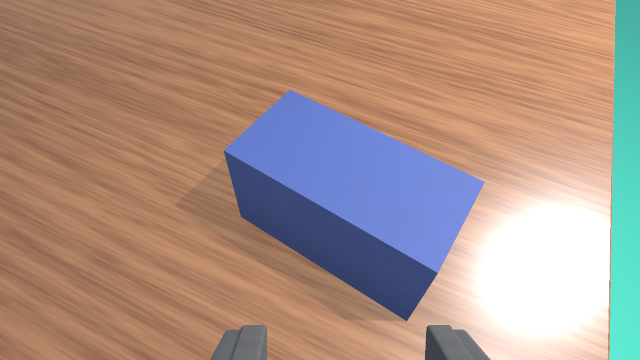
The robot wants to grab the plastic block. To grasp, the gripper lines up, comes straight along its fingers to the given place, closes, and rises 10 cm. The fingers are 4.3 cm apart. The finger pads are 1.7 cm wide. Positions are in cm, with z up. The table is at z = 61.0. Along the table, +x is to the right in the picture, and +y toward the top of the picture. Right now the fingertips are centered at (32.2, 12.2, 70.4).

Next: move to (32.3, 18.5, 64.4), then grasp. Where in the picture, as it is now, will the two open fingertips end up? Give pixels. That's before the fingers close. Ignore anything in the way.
(289, 248) and (375, 249)

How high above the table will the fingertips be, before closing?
3.4 cm

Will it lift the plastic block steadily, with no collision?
No.

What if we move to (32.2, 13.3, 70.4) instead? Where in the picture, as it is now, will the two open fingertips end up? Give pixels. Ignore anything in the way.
(270, 315) and (417, 315)

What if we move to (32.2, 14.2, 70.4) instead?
(271, 288) and (413, 288)

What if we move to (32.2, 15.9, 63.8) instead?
(285, 306) and (377, 306)

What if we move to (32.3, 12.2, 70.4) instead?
(269, 358) and (426, 358)
